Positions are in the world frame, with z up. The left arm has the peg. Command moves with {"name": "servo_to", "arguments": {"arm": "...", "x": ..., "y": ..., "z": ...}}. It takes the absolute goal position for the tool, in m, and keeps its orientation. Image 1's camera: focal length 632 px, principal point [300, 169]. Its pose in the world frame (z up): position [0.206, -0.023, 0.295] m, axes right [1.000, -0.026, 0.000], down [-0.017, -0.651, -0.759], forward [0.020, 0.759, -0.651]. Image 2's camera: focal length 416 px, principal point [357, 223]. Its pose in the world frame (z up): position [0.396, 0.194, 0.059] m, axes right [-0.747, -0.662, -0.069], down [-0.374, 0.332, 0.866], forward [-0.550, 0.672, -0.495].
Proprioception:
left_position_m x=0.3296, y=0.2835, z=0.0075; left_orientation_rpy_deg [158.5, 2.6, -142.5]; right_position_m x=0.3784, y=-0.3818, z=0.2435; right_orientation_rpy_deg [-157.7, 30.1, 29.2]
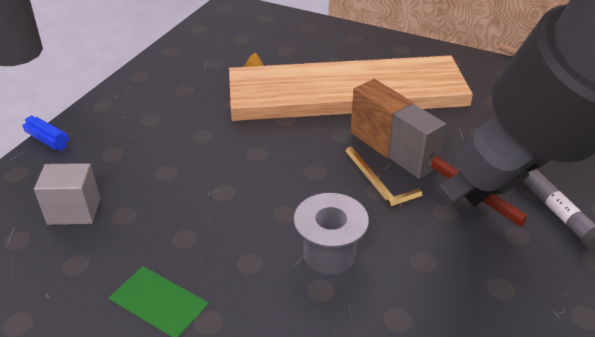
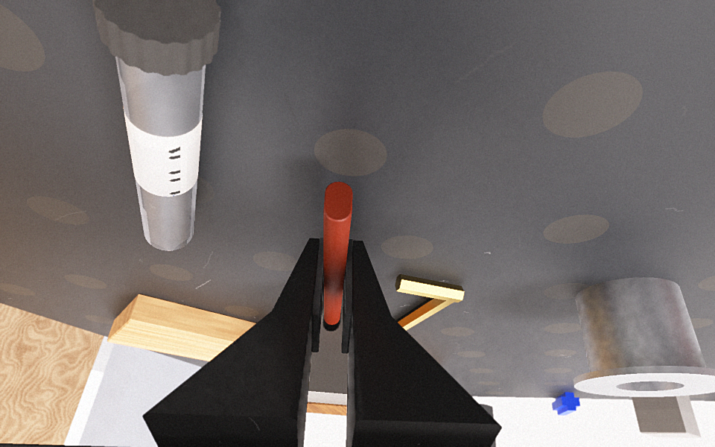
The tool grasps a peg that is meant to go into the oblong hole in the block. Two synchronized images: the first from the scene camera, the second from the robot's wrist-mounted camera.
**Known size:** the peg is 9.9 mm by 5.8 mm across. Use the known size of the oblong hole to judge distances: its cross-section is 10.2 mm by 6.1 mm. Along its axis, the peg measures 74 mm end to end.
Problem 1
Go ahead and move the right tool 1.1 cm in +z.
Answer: {"name": "servo_to", "arguments": {"arm": "right", "x": 0.3784, "y": -0.3818, "z": 0.2545}}
